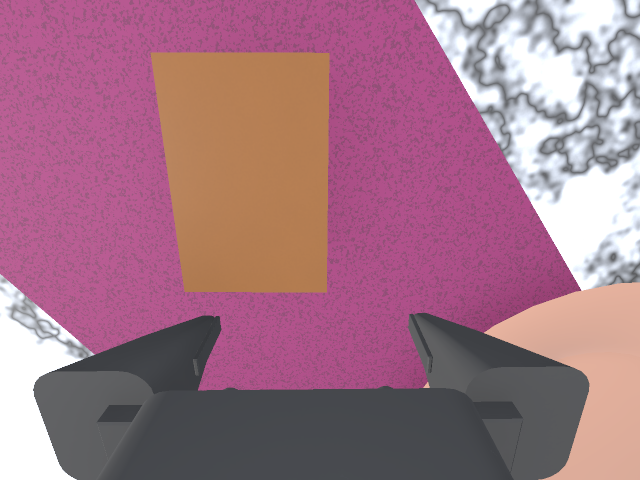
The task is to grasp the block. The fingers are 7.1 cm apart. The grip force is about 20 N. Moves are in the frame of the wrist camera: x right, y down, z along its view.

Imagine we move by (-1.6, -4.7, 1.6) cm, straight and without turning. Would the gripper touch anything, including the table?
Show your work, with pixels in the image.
Path of the gripper's tip: (314, 321) to (276, 201)
Height above the table: 4.1 cm to 1.0 cm
After 1.2 cm, a finger hits the block at (192, 290).
Answer: Yes
